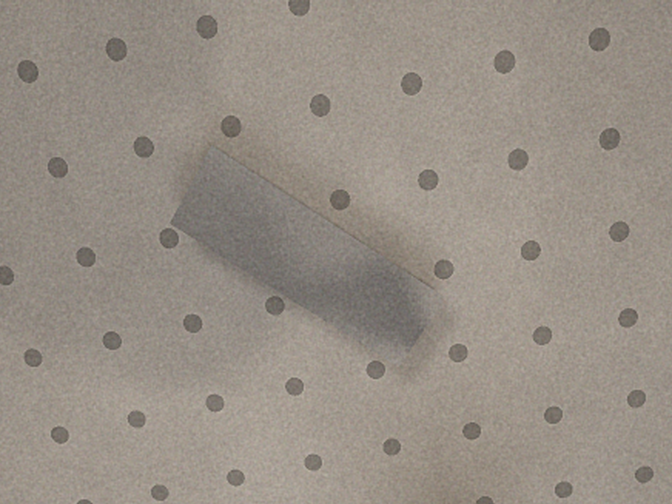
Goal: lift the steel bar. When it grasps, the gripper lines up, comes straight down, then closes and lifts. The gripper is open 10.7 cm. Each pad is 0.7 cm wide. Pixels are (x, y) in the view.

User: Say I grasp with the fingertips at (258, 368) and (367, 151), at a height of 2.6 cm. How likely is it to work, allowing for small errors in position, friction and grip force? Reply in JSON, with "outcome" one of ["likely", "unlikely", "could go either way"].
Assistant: {"outcome": "unlikely"}
